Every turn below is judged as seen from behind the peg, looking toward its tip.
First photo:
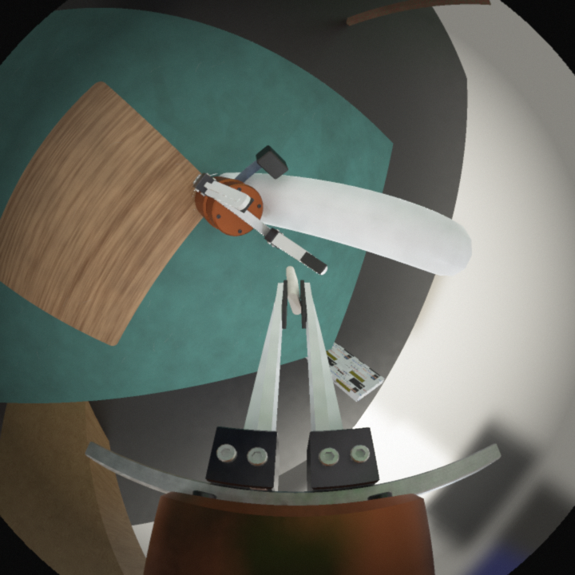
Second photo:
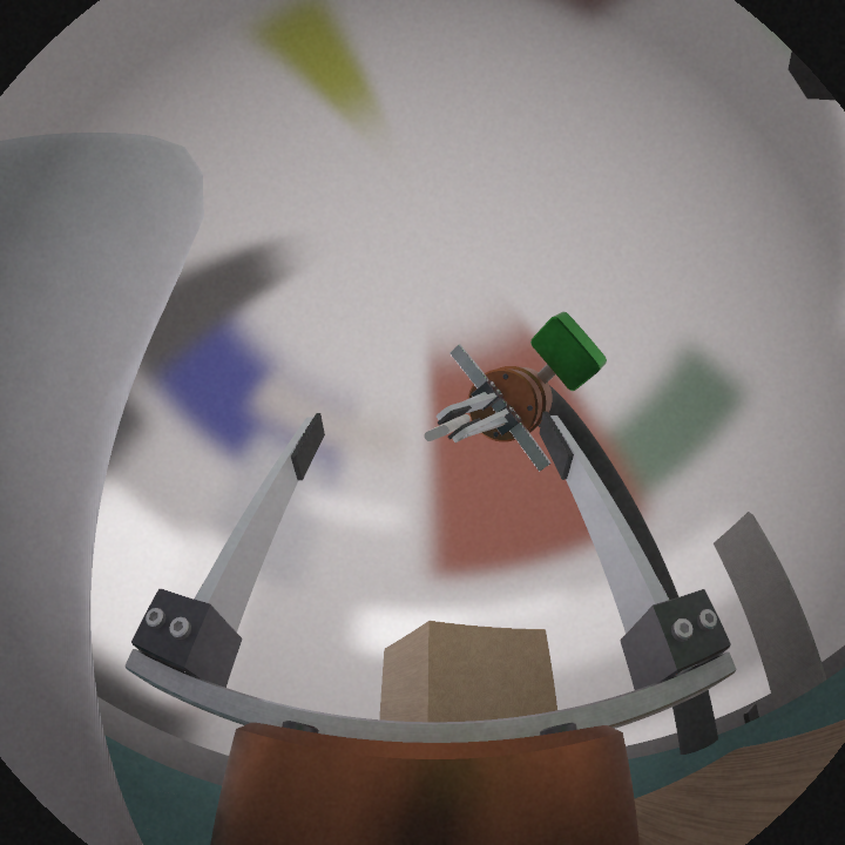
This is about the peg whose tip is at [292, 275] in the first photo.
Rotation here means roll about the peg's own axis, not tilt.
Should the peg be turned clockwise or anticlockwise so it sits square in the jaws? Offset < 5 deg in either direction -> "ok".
clockwise
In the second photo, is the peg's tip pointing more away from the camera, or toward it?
toward
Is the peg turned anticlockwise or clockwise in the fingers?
anticlockwise
